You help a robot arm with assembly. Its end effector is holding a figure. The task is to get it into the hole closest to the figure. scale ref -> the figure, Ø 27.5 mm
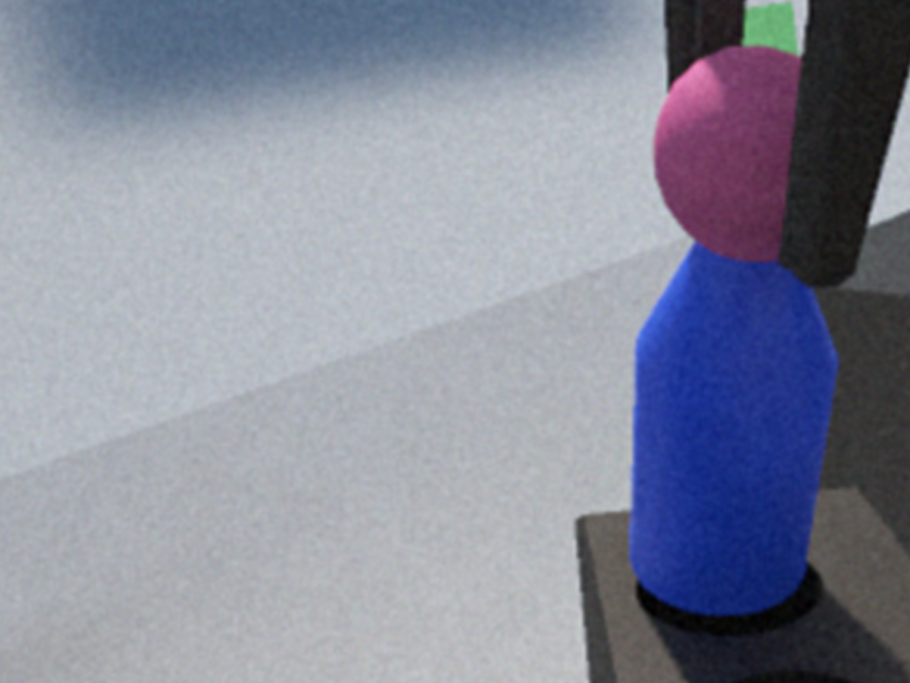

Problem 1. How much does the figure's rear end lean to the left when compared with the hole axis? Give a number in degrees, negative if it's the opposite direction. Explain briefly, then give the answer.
Leading end at (718, 557)
50 mm back along its center line: (746, 256)
If it were straight, that would be at (710, 231)
The difference has a component of 34.1 px to the right
At about 7.61 px/mm, that's 34.1 / 7.61 = 4.5 mm
Its rear end leans asin(4.5 / 50) = 5° that way, so its leading end points to the left
Answer: -5
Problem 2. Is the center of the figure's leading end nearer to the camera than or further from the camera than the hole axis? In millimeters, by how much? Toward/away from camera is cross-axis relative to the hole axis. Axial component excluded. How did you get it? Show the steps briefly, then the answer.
Leading end at (718, 557), hole at (730, 585)
Gap along the axis ≈ 3.9 mm
Pushed straight in, it lands at (718, 579)
Its miss has a component of 6.7 px further from the camera
Scale that way ≈ 3.12 px/mm
Offset = 6.7 / 3.12 = 2.1 mm
Answer: 2.1 mm further
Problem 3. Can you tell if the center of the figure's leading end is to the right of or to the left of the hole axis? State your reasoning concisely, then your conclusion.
Leading end at (718, 557), hole at (730, 585)
Gap along the axis ≈ 3.9 mm
Pushed straight in, it lands at (718, 579)
Its miss has a component of 11.0 px to the left
Scale that way ≈ 6.38 px/mm
Offset = 11.0 / 6.38 = 1.7 mm
Answer: Left
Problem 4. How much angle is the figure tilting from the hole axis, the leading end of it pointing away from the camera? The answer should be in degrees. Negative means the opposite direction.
12
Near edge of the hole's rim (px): (731, 636)
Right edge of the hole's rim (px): (823, 583)
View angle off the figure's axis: 50 deg
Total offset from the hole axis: 2.8 mm
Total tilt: 13 deg
